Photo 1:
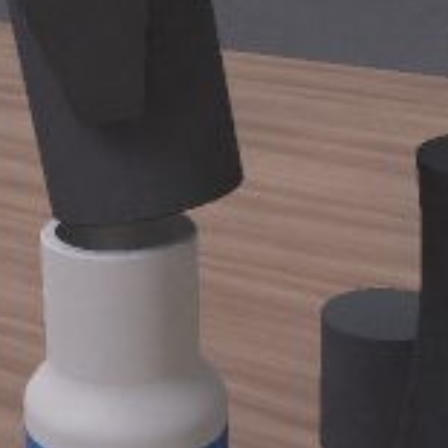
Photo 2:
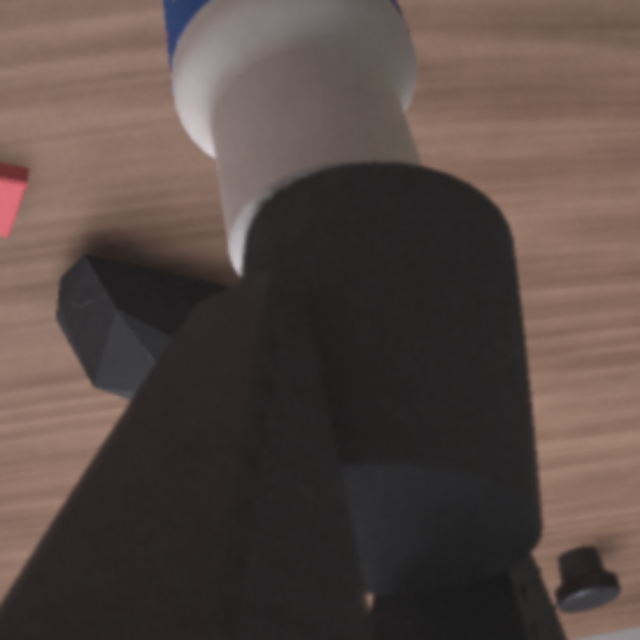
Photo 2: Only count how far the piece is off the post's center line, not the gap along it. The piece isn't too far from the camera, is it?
No, it isn't.
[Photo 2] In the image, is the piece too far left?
No
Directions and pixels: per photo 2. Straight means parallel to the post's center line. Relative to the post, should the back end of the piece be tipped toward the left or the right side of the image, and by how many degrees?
Toward the right side, 11 degrees
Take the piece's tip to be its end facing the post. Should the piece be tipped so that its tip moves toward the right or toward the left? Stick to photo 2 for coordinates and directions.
Its tip should move toward the left.
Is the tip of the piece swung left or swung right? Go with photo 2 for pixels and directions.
It's swung right.
